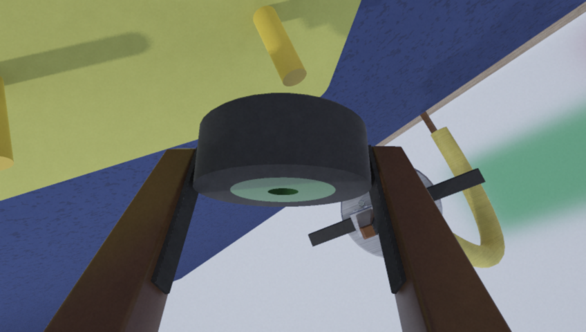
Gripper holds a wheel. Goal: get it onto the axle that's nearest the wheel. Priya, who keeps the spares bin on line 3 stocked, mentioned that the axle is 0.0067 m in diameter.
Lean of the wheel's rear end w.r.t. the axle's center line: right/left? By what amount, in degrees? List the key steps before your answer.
Leading end at (283, 136)
10 mm back along its center line: (283, 176)
If it were straight, that would be at (300, 173)
The difference has a component of 16.3 px left
At about 4.37 px/mm, that's 16.3 / 4.37 = 3.7 mm
Its rear end leans asin(3.7 / 10) = 22° that way, so its leading end points right
=> Left, 22 degrees
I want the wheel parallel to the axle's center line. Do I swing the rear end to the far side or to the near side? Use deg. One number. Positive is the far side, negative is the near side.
6
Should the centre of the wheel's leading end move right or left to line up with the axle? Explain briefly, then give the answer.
Leading end at (283, 136), axle at (294, 77)
Gap along the axis ≈ 13.7 mm
Pushed straight on, it lands at (263, 89)
Its miss has a component of 33.8 px left
Scale that way ≈ 3.96 px/mm
Offset = 33.8 / 3.96 = 8.5 mm
=> Right
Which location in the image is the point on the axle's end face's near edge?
(292, 70)
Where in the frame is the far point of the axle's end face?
(296, 84)
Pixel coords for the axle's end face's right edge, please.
(306, 72)
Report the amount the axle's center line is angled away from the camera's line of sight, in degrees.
58 degrees
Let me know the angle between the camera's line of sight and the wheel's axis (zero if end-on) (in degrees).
65 degrees
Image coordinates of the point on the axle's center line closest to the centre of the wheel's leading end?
(316, 122)
